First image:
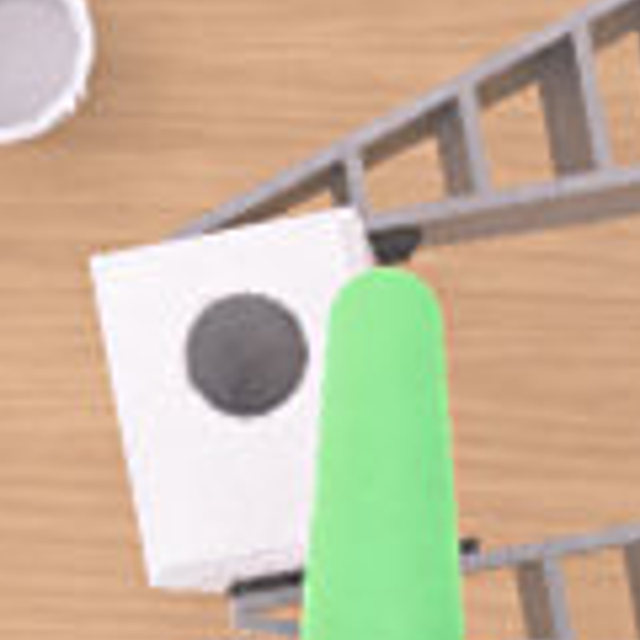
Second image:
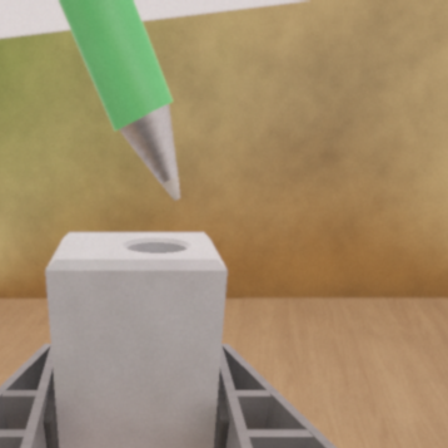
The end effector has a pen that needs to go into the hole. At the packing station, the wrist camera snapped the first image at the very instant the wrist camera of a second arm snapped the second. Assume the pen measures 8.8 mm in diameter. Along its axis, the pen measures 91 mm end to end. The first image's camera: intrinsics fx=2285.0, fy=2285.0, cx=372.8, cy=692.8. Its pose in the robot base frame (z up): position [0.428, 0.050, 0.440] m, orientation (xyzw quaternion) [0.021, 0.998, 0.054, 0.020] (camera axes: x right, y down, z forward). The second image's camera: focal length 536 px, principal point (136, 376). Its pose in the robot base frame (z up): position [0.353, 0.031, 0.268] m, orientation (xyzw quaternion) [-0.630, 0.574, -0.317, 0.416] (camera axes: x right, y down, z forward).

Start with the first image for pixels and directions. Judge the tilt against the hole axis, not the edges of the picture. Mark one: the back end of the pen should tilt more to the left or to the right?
left

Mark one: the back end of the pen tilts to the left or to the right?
right

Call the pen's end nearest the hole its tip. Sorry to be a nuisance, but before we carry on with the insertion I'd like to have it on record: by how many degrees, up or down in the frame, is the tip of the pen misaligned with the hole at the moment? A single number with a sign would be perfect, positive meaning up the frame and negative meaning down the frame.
+25°

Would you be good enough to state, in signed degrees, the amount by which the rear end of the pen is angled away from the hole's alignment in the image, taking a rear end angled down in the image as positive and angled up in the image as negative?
+25°

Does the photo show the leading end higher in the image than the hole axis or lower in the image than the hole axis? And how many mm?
5 mm higher

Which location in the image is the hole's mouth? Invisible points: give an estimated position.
(245, 353)

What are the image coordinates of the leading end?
(384, 280)

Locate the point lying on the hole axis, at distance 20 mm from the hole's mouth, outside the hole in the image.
(214, 323)

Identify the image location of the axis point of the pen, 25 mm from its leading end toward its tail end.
(383, 383)

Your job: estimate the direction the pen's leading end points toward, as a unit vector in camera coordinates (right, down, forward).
[0.01, -0.45, 0.89]

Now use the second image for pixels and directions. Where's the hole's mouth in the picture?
(156, 245)

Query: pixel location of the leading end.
(177, 198)

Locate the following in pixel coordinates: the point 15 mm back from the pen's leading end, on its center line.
(133, 92)

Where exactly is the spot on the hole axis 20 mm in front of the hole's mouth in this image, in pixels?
(158, 117)

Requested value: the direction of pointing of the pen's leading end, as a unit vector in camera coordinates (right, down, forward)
[0.42, 0.82, 0.38]

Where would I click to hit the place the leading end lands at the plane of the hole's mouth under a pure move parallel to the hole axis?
(175, 264)

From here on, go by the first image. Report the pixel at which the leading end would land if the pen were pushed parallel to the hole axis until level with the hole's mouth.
(390, 297)

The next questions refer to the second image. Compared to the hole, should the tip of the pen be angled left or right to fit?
Left.

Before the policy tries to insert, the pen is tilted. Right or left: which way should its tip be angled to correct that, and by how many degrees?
Left, 25 degrees

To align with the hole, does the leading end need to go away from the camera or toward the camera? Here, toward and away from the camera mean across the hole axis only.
Away
